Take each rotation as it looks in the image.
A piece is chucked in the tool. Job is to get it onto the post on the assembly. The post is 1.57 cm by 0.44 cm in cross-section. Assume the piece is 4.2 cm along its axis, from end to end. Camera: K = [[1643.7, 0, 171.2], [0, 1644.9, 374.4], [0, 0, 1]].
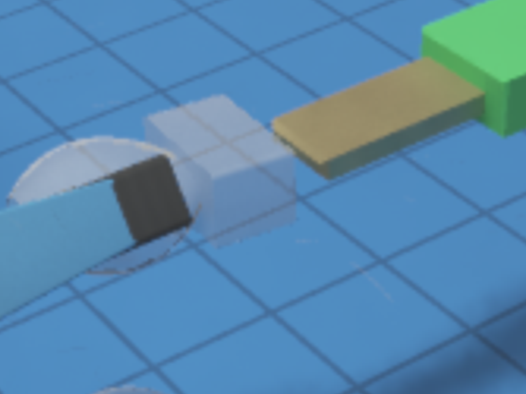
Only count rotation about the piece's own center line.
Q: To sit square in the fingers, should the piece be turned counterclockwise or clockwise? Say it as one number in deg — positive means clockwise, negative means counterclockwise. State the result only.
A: -31
